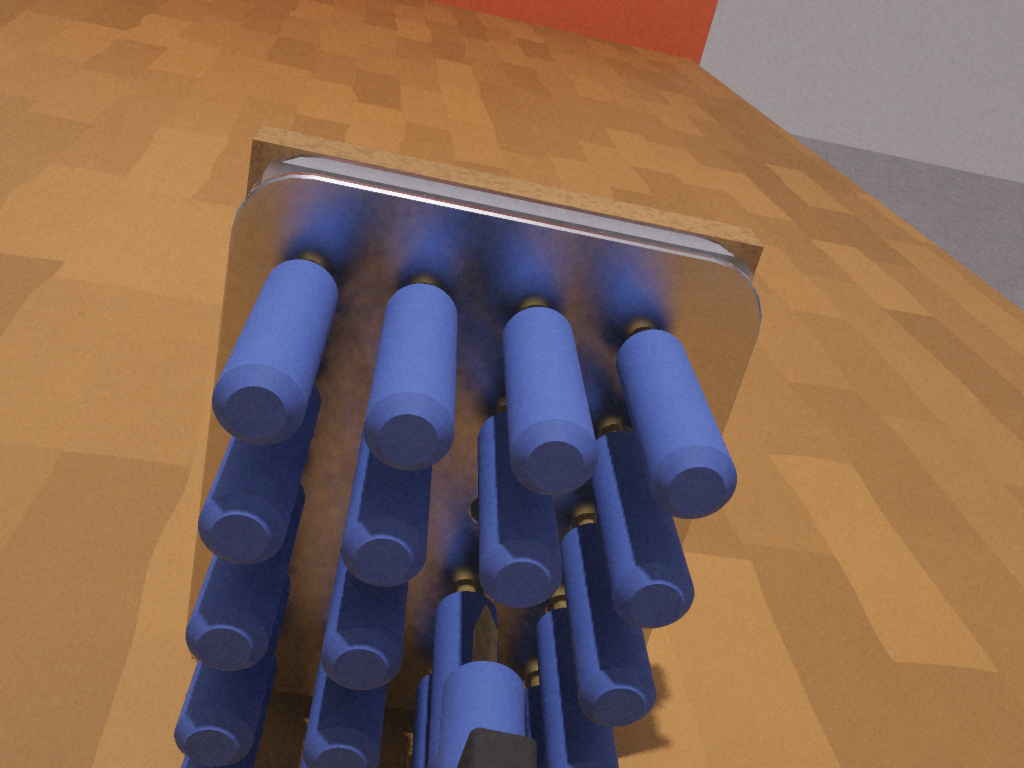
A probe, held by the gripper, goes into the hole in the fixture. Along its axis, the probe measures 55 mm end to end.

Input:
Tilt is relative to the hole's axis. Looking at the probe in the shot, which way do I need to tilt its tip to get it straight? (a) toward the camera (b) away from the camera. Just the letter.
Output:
b
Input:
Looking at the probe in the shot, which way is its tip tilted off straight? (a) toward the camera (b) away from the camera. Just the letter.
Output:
a
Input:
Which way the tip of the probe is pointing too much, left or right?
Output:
It points too much to the right.
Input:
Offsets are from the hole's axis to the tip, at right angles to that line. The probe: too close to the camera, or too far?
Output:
Too close
